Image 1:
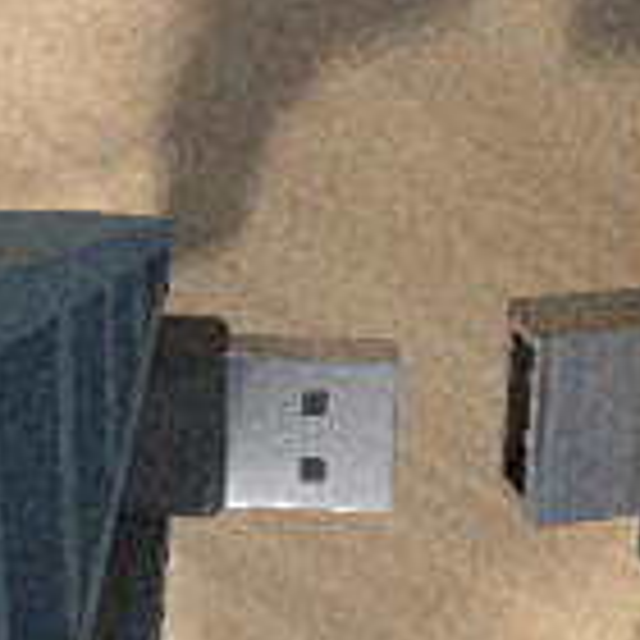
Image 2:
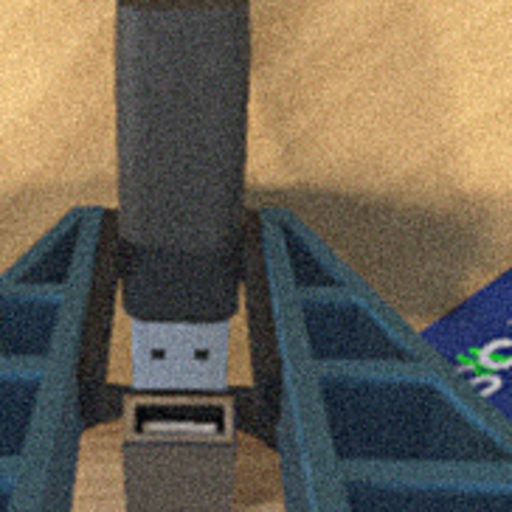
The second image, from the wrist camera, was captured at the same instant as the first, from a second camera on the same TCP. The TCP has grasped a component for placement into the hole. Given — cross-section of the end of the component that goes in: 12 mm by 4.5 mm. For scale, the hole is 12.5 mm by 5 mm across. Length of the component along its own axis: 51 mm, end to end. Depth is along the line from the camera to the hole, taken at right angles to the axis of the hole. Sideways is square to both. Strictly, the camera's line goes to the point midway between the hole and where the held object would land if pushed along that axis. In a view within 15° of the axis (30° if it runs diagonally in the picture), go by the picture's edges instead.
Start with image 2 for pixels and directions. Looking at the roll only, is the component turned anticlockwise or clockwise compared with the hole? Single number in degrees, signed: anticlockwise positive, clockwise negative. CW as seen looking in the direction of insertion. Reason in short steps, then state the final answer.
Across its tip, its midline runs from (133,377) to (226,378)
Matched to the hole, that would run from (133,377) to (226,378)
So it's rolled about 0°
Answer: 0

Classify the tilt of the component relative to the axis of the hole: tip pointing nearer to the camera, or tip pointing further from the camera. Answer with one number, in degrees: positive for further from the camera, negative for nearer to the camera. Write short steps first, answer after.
Tip at (179,378)
30 mm back along its center line: (181,174)
If it were straight, that would be at (181,212)
The difference has a component of 44.4 px further from the camera
At about 6.17 px/mm, that's 44.4 / 6.17 = 7.2 mm
Its back end leans asin(7.2 / 30) = 14° that way, so its tip points nearer to the camera
Answer: -14

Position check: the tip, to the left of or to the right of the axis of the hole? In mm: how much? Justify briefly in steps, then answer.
Tip at (179,378), hole at (179,419)
Gap along the axis ≈ 9.3 mm
Pushed straight in, it lands at (179,418)
Its miss has a component of 0.0 px to the right
Scale that way ≈ 7.35 px/mm
Offset = 0.0 / 7.35 = 0.0 mm
Answer: 0.0 mm

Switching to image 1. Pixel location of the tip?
(395,425)

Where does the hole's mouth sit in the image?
(518,414)

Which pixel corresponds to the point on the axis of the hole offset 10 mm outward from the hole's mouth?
(385,426)

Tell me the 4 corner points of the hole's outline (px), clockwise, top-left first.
(512,324), (537,349), (525,503), (501,473)

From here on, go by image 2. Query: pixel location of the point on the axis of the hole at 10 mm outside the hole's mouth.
(179,375)

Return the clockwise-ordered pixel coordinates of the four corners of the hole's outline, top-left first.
(134,403), (224,404), (225,435), (132,434)

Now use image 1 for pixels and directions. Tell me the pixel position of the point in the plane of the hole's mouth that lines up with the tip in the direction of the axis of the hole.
(518,414)
